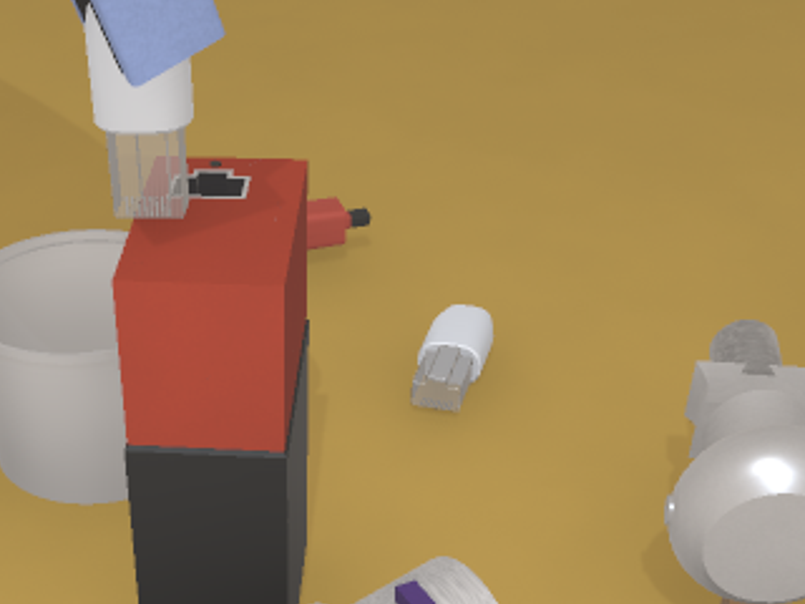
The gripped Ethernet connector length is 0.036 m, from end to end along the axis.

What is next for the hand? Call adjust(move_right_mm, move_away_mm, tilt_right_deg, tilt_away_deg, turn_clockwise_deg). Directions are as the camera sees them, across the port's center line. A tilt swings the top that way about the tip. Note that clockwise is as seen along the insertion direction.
adjust(9.8, 8.9, 1, -2, 0)
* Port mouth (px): [209, 186]
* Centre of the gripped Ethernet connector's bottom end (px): [152, 210]
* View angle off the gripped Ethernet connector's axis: 66 deg
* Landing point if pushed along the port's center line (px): [152, 213]
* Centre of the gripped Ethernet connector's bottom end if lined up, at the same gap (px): [208, 183]
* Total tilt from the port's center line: 2 deg
